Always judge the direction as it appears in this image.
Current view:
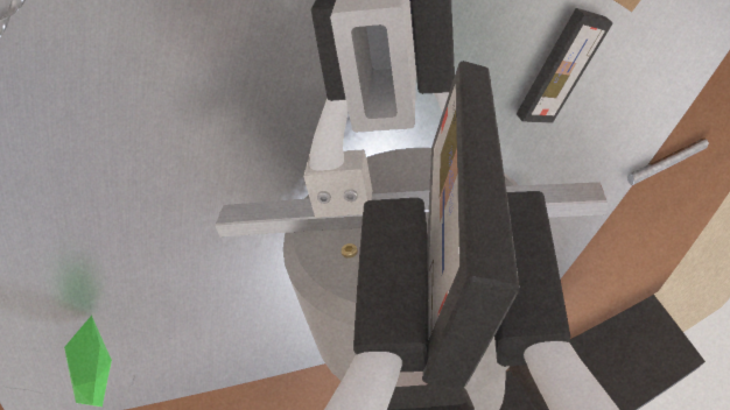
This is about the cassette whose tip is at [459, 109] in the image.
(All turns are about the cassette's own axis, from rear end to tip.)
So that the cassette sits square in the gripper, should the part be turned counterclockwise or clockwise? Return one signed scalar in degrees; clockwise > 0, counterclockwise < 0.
-19

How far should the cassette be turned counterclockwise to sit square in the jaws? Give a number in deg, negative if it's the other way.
+19
